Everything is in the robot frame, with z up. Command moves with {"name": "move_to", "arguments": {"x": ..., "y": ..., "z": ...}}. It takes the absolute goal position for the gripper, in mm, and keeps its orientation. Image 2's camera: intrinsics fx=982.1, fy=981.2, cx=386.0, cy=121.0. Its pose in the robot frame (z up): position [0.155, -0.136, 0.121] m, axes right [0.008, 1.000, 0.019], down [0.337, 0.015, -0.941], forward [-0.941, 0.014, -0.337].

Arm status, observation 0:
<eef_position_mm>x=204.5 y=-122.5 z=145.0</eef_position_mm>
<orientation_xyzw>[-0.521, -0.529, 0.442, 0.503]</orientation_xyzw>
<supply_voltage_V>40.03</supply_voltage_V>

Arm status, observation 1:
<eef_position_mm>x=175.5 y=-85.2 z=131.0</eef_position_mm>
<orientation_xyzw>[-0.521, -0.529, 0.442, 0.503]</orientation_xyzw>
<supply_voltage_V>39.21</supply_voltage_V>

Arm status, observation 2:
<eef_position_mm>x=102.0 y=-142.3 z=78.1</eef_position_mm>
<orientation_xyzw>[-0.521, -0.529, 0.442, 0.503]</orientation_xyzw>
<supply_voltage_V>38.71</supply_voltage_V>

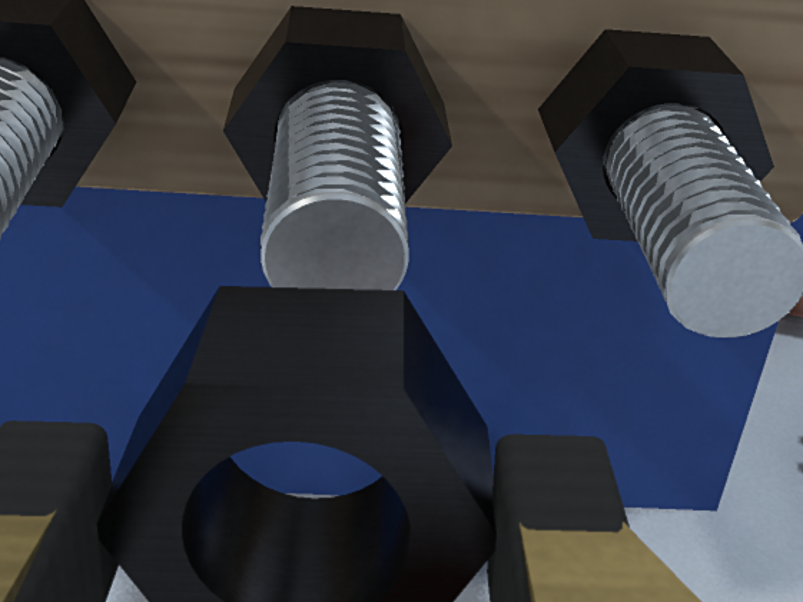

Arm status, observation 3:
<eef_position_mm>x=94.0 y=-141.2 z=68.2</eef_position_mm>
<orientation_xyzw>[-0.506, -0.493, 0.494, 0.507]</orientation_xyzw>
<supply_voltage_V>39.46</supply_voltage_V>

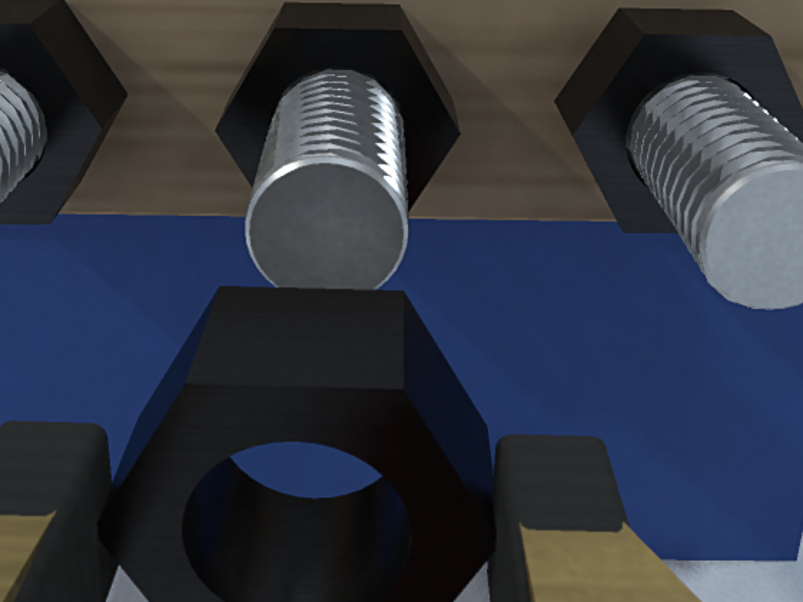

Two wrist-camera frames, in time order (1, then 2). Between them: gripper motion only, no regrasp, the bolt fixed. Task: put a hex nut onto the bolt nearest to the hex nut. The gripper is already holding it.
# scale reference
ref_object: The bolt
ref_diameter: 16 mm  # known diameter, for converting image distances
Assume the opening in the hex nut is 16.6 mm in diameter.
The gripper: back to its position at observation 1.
{"name": "move_to", "arguments": {"x": 175.5, "y": -85.2, "z": 131.0}}

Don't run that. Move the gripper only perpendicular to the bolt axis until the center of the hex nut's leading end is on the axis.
{"name": "move_to", "arguments": {"x": 94.0, "y": -140.7, "z": 79.2}}

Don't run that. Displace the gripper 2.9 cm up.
{"name": "move_to", "arguments": {"x": 94.0, "y": -141.2, "z": 97.2}}
